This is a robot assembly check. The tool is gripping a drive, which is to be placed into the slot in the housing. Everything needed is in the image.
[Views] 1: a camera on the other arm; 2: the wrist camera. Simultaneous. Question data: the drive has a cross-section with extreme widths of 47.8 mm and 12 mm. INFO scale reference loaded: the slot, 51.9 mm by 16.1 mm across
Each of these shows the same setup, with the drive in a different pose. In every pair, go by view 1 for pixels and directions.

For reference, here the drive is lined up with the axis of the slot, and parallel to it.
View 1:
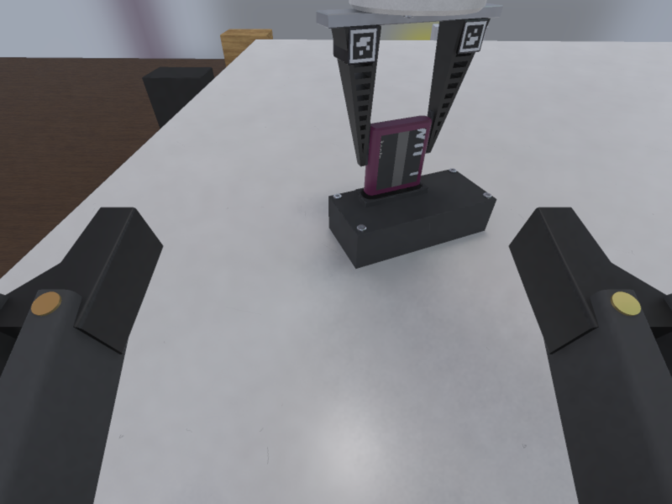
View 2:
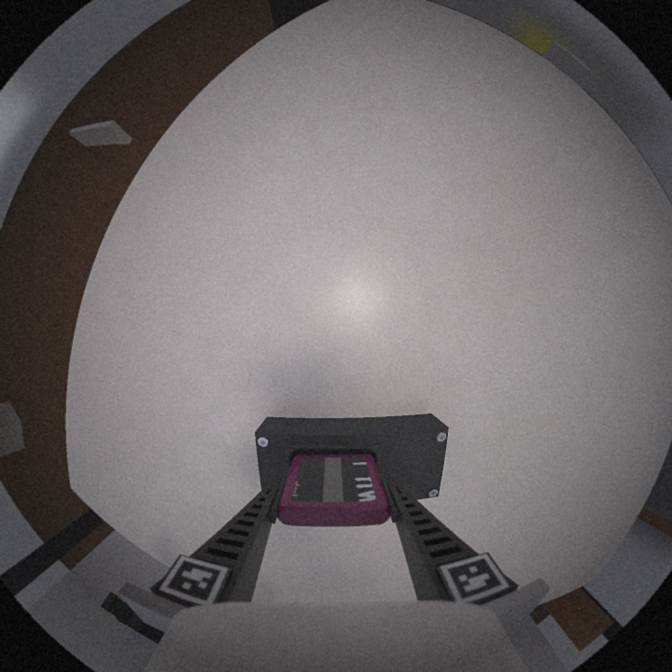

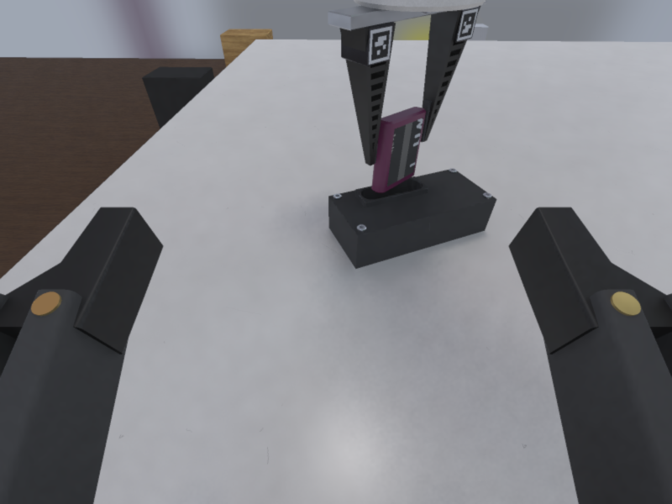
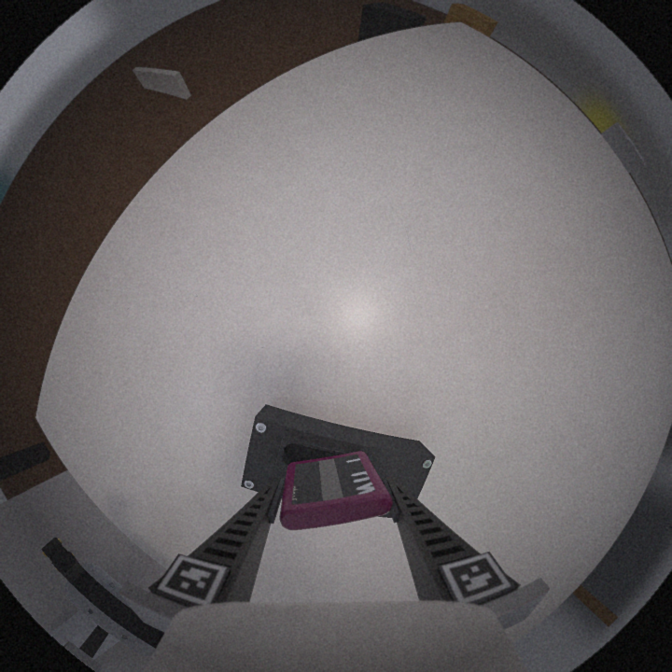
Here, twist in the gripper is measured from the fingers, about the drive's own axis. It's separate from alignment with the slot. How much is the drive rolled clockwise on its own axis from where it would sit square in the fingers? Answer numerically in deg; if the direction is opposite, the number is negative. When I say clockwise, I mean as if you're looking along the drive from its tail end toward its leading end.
-8

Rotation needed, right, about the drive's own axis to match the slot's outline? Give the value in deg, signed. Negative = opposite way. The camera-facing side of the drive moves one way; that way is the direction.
-24

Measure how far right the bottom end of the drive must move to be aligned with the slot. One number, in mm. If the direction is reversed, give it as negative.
-0.7

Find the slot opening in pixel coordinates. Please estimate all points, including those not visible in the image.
(391, 188)
